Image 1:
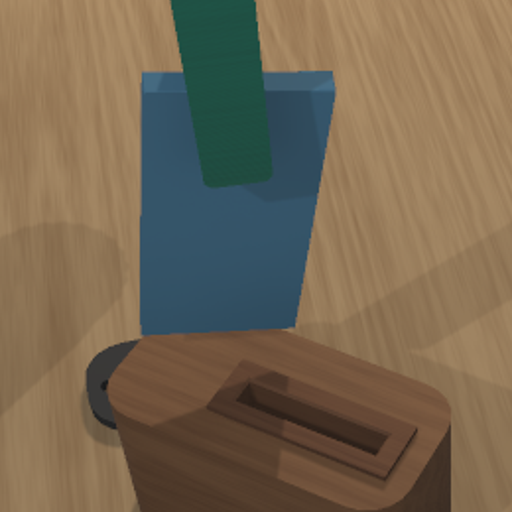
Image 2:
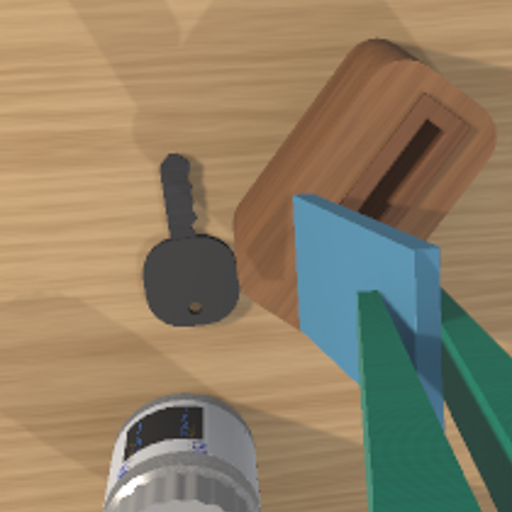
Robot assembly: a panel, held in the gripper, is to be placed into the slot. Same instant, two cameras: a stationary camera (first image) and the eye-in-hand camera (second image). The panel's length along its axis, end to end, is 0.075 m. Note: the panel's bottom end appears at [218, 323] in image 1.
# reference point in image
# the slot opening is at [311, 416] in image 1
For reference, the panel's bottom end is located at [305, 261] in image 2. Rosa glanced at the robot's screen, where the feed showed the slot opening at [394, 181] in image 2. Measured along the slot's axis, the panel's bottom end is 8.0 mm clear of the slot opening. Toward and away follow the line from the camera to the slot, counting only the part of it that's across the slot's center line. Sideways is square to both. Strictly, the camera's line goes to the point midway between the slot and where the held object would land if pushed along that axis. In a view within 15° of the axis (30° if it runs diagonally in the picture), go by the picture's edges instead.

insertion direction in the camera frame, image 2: [-0.11, -0.30, 0.95]
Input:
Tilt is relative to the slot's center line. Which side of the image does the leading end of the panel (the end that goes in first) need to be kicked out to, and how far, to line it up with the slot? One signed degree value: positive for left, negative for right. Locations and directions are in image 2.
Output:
-13°
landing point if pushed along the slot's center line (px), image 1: [222, 347]
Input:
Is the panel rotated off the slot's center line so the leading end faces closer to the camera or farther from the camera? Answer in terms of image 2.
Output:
farther
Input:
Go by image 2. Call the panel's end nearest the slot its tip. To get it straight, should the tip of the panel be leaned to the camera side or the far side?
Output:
Lean it 4° to the camera side.
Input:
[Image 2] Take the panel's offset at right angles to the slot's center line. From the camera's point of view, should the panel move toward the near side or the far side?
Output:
Toward the near side.
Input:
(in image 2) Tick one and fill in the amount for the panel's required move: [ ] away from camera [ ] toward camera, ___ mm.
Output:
Toward camera, 5.9 mm
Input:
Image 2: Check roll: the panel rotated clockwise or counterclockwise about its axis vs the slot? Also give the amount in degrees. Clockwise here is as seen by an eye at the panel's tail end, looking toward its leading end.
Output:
37° counterclockwise
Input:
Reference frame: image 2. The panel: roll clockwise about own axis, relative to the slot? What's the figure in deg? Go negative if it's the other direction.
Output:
-37
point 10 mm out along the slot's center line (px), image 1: [307, 385]
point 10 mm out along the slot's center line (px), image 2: [402, 193]
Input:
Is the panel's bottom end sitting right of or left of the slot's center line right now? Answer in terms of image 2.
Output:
left
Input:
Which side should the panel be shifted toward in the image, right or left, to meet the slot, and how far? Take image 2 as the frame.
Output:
Right, 27.7 mm
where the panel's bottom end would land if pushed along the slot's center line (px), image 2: [302, 250]
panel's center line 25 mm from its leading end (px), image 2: [337, 283]
